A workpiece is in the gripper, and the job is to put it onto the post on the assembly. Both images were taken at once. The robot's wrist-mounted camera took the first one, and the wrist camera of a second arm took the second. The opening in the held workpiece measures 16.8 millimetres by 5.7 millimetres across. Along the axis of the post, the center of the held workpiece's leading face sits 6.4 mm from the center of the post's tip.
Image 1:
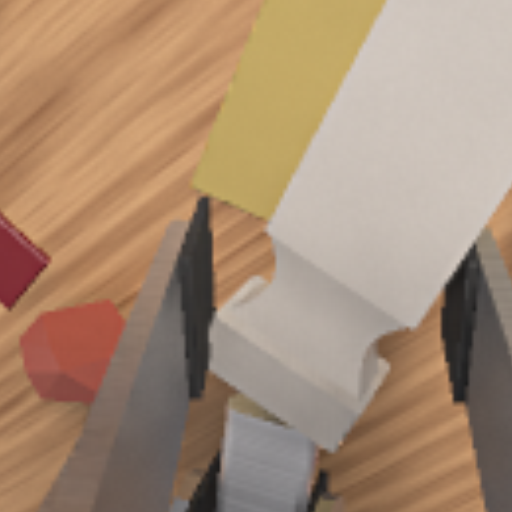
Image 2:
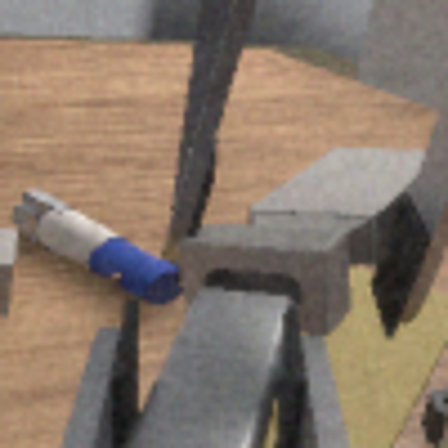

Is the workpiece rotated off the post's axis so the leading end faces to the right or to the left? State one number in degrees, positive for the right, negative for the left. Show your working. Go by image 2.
Leading end at (252, 289)
50 mm back along its center line: (359, 195)
If it were straight, that would be at (288, 189)
The difference has a component of 68.8 px to the right
At about 5.08 px/mm, that's 68.8 / 5.08 = 13.5 mm
Its tail end leans asin(13.5 / 50) = 16° that way, so its leading end points to the left
So: -16
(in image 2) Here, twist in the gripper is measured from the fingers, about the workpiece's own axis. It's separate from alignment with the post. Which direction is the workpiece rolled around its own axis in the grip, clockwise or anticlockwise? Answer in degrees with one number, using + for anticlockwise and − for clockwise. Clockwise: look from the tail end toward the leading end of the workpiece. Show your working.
Across its leading end, its midline runs from (248, 246) to (256, 330)
Square in the fingers, that would run from (265, 251) to (239, 325)
So it's rolled about 24° clockwise
So: -24
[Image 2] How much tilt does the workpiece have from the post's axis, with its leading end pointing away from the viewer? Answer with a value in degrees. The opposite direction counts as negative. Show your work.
Leading end at (252, 289)
50 mm back along its center line: (359, 195)
If it were straight, that would be at (288, 189)
The difference has a component of 22.2 px toward the viewer
At about 4.82 px/mm, that's 22.2 / 4.82 = 4.6 mm
Its tail end leans asin(4.6 / 50) = 5° that way, so its leading end points away from the viewer
So: 5
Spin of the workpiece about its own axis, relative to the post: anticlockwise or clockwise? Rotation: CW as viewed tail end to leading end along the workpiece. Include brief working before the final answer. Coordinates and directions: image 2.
Across its leading end, its midline runs from (248, 246) to (256, 330)
Matched to the post, that would run from (254, 247) to (250, 329)
So it's rolled about 9° clockwise
So: clockwise
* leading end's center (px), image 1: (280, 383)
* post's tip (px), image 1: (275, 413)
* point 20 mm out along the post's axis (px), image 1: (292, 310)
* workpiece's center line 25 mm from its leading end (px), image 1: (351, 264)
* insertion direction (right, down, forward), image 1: [-0.19, 0.91, 0.37]
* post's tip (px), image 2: (246, 306)
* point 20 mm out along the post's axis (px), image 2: (264, 256)
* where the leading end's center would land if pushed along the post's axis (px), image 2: (246, 306)
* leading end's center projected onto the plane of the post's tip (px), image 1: (275, 414)
